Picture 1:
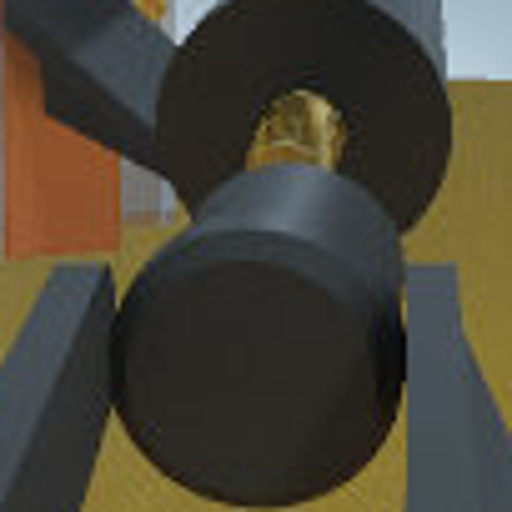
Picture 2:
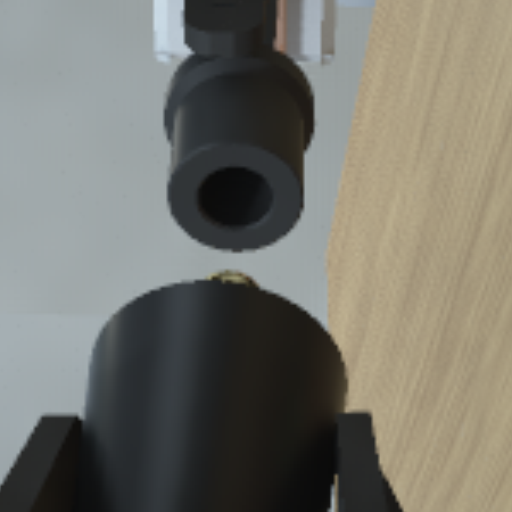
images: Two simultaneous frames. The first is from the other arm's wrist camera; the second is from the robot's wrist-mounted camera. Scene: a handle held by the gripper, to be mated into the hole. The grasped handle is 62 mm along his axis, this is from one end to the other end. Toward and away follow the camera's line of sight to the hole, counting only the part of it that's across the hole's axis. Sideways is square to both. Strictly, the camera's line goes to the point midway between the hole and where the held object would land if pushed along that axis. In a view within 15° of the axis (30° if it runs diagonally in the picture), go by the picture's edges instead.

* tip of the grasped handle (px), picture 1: [284, 183]
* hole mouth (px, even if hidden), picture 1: [293, 270]
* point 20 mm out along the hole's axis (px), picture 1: [322, 198]
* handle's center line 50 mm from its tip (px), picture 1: [336, 32]
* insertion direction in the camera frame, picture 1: [-0.08, 0.29, -0.95]
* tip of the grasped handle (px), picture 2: [230, 295]
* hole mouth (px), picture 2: [235, 199]
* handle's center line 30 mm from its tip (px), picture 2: [206, 476]
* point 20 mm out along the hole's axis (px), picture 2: [231, 296]
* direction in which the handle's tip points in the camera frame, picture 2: [0.05, -0.66, 0.75]
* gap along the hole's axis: 24.4 mm
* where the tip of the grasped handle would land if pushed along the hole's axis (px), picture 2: [236, 175]
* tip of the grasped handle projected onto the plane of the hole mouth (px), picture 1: [245, 270]

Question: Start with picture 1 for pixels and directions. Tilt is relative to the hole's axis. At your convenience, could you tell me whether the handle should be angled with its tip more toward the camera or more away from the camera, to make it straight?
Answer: Toward

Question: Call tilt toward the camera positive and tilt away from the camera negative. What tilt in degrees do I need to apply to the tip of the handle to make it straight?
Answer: +2.5°

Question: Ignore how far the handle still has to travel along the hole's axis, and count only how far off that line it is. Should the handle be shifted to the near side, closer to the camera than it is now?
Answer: Yes

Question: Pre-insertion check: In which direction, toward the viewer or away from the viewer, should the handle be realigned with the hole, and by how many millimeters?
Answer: Toward the viewer, 1.5 mm

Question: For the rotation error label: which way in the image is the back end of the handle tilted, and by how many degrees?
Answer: Left, 1.9°

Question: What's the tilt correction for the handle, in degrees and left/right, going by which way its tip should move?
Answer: 1.9° left

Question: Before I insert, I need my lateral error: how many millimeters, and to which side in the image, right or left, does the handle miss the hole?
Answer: 3.5 mm, left
